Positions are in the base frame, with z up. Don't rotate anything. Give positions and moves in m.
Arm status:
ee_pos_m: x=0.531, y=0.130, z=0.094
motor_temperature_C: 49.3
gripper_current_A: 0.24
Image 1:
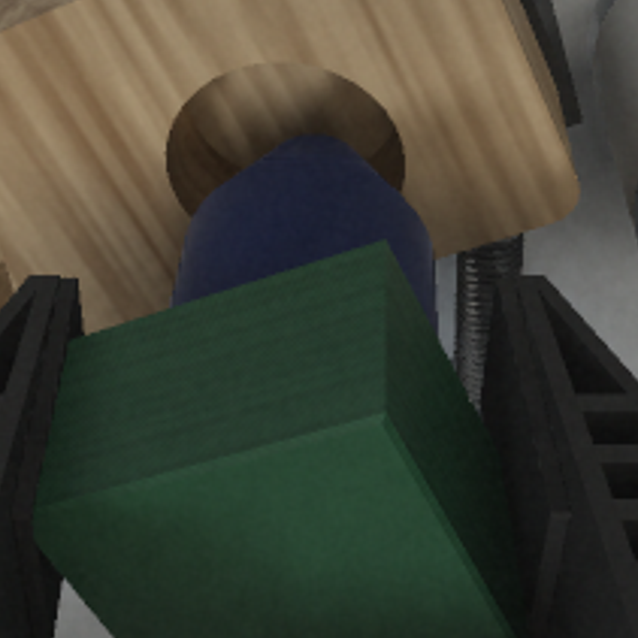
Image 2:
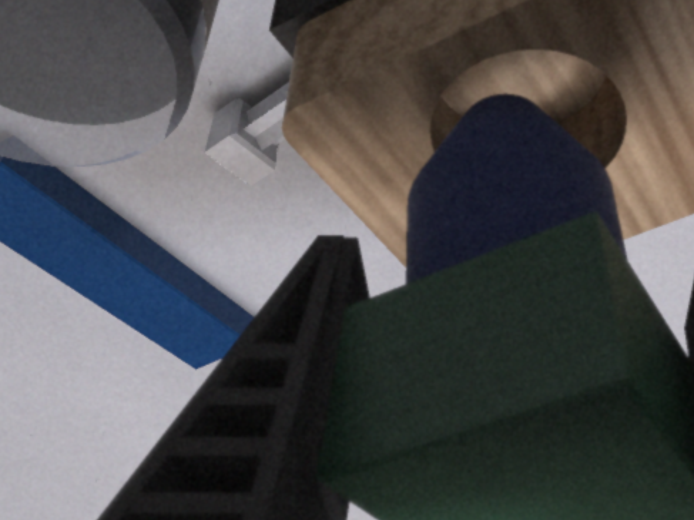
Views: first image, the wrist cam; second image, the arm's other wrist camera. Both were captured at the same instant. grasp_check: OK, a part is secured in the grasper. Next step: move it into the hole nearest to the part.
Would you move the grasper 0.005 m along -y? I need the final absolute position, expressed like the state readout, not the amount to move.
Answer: x=0.531, y=0.125, z=0.094
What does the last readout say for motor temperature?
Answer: 49.3 C
